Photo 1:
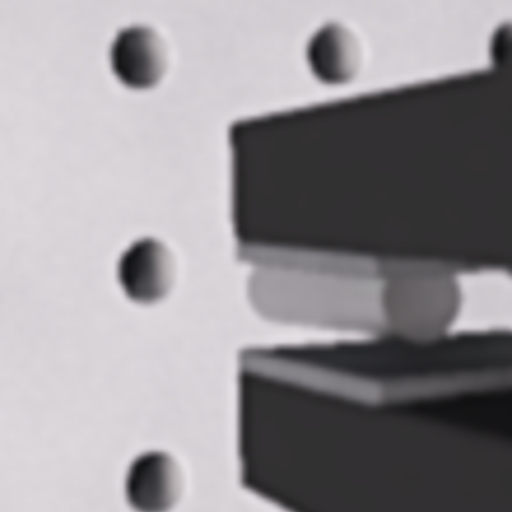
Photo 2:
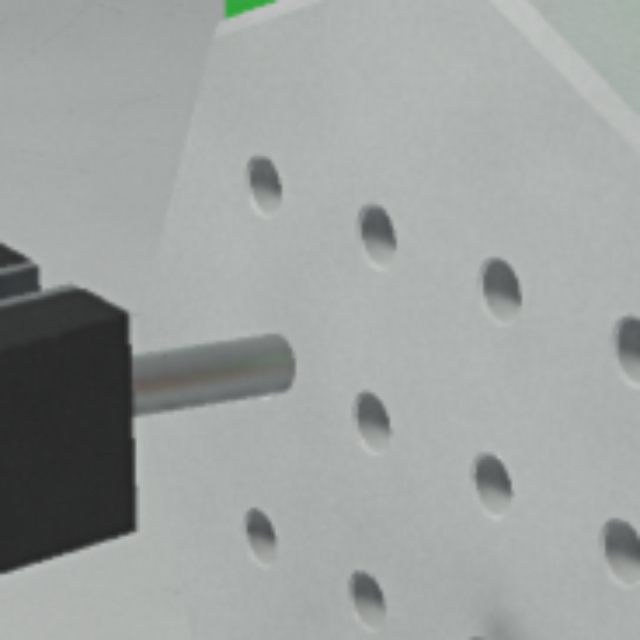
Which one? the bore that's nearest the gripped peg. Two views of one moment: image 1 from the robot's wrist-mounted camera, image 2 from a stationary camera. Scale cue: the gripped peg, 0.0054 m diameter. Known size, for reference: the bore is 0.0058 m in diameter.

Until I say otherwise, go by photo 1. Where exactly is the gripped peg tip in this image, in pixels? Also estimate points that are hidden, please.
(279, 289)
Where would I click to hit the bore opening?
(149, 270)
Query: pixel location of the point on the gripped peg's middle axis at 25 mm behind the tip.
(403, 297)
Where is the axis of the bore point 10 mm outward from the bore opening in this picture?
(188, 275)
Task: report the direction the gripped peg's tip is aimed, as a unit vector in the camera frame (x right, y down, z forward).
[-0.25, 0.04, 0.97]
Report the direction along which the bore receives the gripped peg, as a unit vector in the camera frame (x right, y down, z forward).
[-0.33, 0.01, 0.95]
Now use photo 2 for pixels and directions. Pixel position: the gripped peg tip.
(277, 363)
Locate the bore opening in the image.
(498, 292)
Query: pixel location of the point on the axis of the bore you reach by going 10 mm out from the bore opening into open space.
(411, 311)
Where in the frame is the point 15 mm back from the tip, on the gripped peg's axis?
(138, 385)
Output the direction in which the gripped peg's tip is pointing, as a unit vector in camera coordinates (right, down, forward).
[0.82, -0.18, 0.55]
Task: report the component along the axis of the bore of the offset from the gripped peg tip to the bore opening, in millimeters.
24 mm
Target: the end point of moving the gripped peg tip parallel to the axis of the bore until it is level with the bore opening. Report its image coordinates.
(494, 313)
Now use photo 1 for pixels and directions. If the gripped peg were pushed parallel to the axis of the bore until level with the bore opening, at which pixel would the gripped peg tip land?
(173, 274)
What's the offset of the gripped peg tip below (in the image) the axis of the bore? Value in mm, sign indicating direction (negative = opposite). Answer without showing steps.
0
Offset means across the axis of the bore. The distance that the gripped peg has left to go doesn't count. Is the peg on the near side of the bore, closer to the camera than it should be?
No
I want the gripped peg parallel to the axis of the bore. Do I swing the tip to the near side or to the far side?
Near side
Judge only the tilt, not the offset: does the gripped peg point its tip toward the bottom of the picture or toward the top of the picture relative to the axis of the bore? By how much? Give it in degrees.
Down, 1 degree
